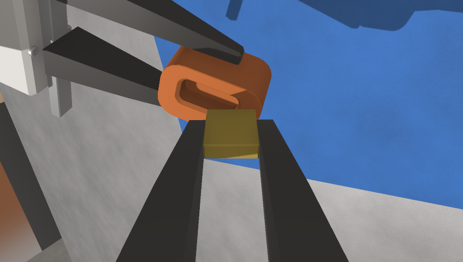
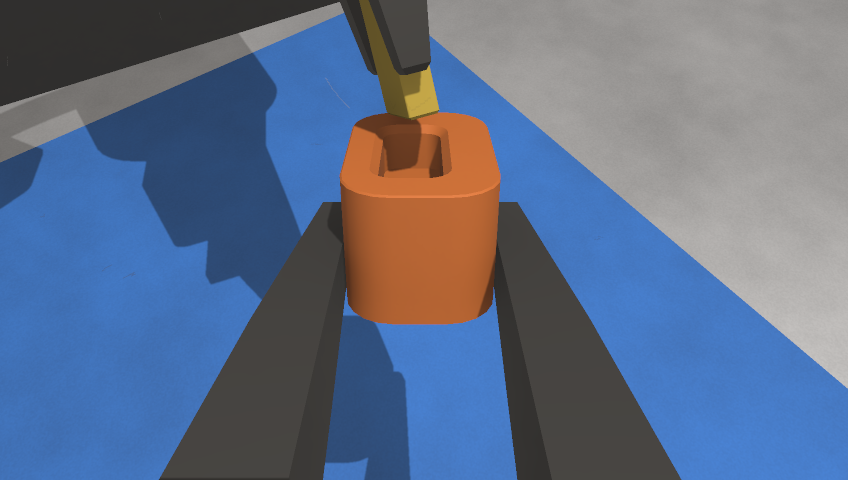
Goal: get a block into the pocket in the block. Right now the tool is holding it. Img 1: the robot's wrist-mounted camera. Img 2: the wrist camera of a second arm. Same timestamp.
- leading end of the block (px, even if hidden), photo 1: (231,115)
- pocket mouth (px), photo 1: (207,100)
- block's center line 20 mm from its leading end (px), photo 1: (231,145)
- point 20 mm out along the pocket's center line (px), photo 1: (190,135)
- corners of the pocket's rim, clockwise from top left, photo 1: (181,79), (239,101), (232,121), (177,100)
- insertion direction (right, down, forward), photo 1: [0.24, -0.64, 0.73]
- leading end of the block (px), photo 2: (412,114)
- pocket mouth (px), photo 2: (411,148)
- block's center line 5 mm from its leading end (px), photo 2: (405,87)
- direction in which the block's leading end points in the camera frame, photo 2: [0.23, 0.93, 0.29]
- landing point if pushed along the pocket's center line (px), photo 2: (412,128)
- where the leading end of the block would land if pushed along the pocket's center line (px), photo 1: (232,110)
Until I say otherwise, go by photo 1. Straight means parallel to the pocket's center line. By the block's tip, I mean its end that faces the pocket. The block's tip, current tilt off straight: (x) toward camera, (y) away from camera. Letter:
y
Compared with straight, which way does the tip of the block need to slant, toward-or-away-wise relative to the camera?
Toward the camera
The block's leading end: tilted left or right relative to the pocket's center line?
left
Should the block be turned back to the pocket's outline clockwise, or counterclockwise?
clockwise
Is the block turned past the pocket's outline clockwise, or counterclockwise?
counterclockwise
